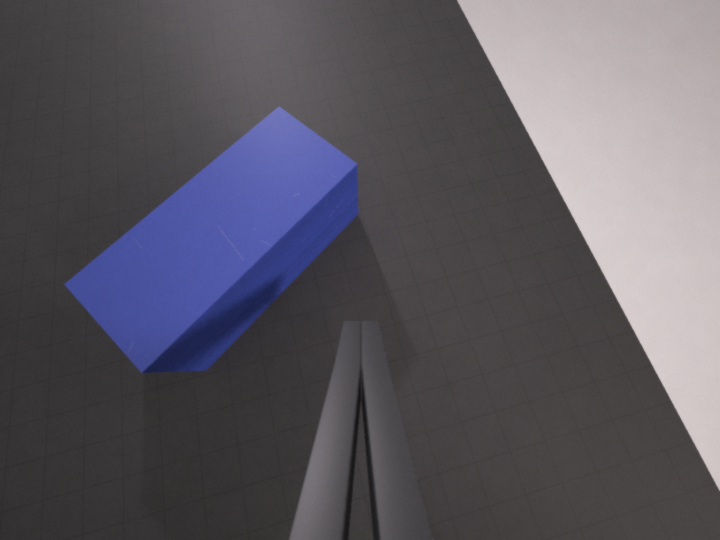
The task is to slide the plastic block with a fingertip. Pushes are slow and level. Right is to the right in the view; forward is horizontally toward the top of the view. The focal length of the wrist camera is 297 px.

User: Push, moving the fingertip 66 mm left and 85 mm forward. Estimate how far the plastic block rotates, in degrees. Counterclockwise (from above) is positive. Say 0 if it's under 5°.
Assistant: 40

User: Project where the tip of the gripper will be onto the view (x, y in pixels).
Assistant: (226, 162)

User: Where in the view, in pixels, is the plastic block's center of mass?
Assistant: (241, 241)

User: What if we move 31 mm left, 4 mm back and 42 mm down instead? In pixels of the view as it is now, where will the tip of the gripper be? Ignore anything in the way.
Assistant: (303, 354)

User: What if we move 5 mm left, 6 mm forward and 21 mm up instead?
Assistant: (347, 316)
